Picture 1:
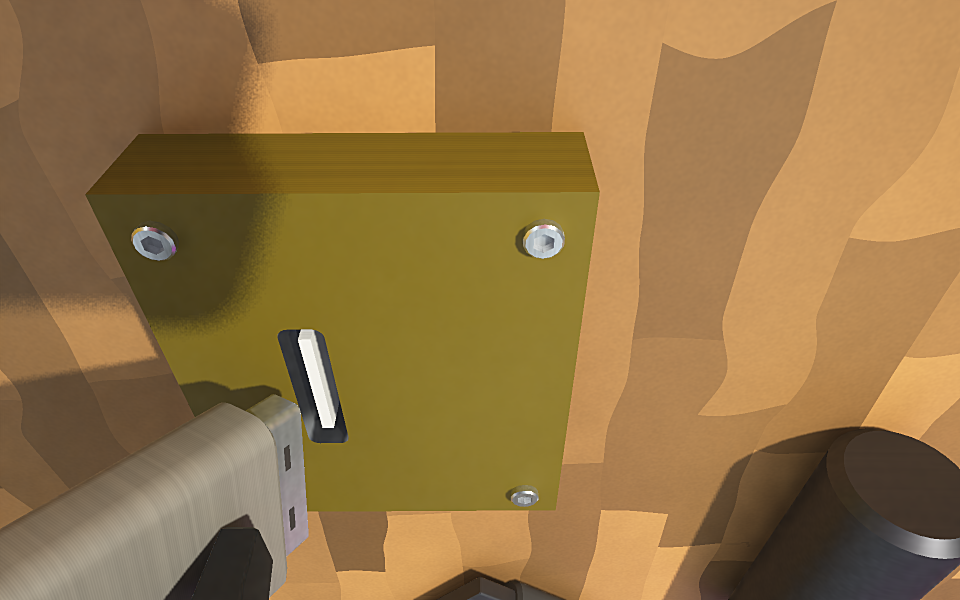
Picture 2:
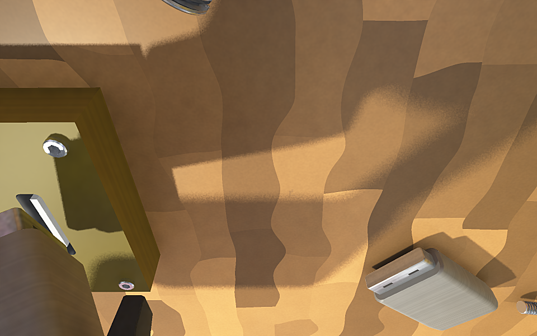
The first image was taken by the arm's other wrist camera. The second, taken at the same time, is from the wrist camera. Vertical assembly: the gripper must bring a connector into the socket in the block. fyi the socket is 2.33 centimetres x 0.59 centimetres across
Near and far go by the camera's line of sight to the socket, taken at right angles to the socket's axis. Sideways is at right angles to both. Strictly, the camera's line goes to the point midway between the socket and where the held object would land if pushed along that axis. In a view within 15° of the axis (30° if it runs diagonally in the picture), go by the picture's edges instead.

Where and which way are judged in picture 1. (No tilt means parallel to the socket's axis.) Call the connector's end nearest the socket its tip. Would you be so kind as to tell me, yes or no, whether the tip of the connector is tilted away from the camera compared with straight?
Yes
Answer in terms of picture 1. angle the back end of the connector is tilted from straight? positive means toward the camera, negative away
+7°
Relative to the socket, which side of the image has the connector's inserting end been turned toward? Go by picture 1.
Right
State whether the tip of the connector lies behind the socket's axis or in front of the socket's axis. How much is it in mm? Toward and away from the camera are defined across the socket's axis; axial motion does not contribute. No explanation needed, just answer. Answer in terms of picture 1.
behind, 7.7 mm
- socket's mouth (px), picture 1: (315, 391)
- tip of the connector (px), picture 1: (291, 468)
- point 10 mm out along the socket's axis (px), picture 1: (300, 454)
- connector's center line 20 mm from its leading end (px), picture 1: (155, 571)
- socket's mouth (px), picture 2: (48, 227)
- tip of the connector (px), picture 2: (32, 233)
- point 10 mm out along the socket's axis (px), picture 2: (27, 262)
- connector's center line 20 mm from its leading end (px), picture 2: (53, 319)
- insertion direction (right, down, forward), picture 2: [0.00, -0.66, 0.75]
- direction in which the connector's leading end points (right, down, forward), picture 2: [-0.49, -0.75, 0.43]
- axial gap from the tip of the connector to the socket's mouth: 7.4 mm
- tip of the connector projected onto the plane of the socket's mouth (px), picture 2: (48, 207)
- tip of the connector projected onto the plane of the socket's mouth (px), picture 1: (303, 423)
